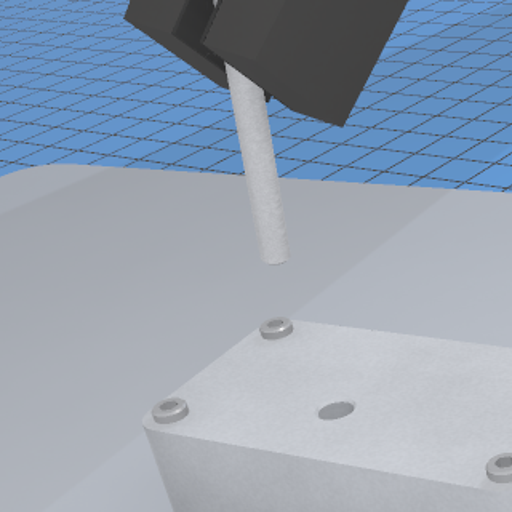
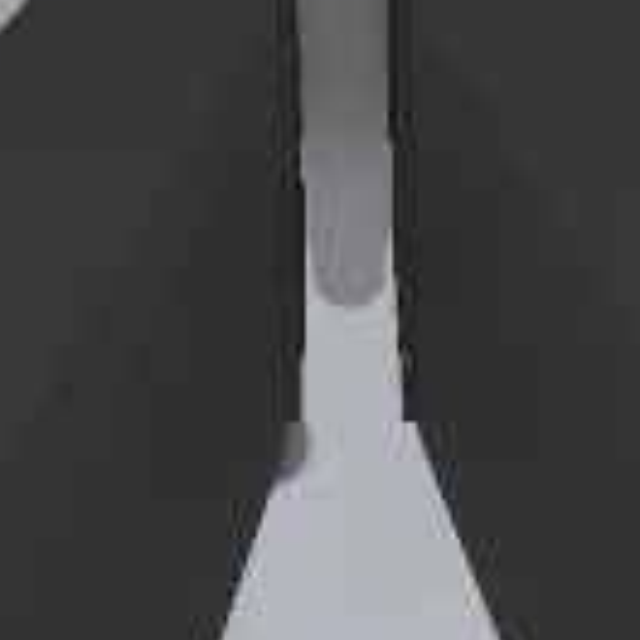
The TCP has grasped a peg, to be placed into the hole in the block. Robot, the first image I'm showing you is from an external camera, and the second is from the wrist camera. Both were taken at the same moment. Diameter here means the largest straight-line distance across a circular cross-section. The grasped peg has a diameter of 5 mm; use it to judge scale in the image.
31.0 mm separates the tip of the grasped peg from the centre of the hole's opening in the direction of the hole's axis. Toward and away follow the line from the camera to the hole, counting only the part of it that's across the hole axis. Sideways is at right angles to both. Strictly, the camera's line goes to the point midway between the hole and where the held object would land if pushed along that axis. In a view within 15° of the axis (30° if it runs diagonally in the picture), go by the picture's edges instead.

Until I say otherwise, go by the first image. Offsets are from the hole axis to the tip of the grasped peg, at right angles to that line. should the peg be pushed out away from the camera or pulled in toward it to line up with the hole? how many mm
pushed out away from the camera, 0.8 mm

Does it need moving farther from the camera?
Yes.

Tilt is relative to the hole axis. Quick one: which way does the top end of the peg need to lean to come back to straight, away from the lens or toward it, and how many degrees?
Away from the lens, 9.0°

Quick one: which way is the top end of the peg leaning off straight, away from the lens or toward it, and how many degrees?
Toward the lens, 9.0°

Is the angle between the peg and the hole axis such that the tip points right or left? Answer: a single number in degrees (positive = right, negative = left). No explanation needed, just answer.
-4.4

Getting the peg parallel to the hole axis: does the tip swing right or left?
Right
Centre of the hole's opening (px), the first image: (335, 408)
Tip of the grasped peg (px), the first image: (276, 259)
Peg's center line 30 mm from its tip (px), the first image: (246, 91)
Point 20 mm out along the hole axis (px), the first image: (310, 310)
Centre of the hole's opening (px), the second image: (266, 439)
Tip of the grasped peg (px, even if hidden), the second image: (349, 276)
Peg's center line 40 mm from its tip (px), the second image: (342, 15)
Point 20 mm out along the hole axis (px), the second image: (304, 366)
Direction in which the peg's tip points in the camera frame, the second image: [0.02, 0.51, 0.86]
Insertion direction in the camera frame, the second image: [-0.15, 0.47, 0.87]
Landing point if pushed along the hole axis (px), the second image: (285, 400)
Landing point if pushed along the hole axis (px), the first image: (317, 415)

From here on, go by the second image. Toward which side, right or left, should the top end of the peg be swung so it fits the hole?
right

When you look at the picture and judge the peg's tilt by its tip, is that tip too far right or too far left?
The tip is too far right.
